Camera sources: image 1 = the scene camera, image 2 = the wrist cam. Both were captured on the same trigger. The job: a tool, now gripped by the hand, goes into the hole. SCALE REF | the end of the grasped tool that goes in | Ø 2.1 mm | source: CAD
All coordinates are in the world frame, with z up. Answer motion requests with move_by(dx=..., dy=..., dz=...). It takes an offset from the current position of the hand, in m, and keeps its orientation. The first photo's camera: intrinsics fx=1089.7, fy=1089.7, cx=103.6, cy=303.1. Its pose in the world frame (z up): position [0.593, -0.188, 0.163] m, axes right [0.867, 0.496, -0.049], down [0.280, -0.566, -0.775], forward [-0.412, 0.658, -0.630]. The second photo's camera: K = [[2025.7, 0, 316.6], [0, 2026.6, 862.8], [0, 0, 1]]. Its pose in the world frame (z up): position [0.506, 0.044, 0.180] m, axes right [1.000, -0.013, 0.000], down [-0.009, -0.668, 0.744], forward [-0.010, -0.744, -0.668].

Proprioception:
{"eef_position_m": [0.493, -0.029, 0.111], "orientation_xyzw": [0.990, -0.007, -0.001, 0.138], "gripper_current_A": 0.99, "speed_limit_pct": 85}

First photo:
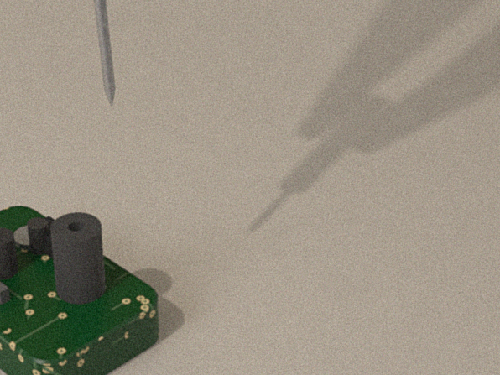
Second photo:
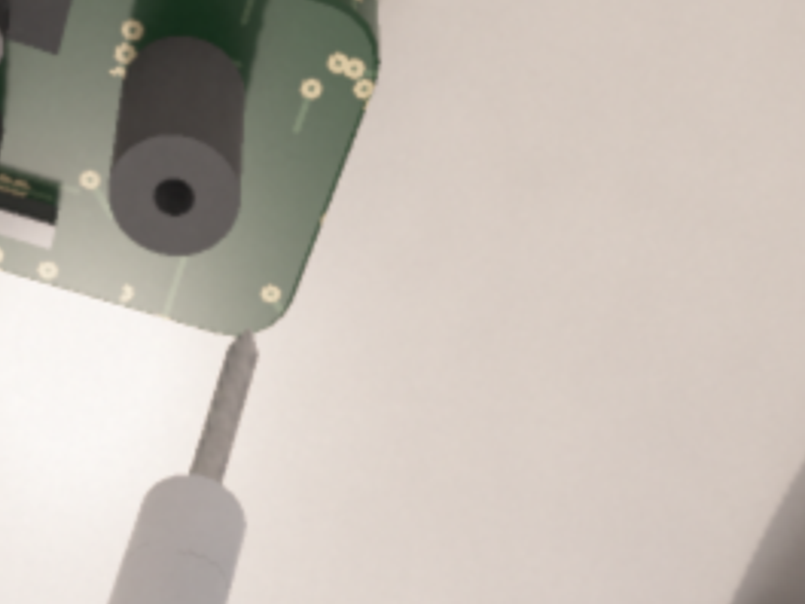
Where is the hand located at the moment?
[0.493, -0.029, 0.111]
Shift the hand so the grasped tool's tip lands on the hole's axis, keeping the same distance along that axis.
move_by(dx=-0.007, dy=-0.005, dz=0.000)
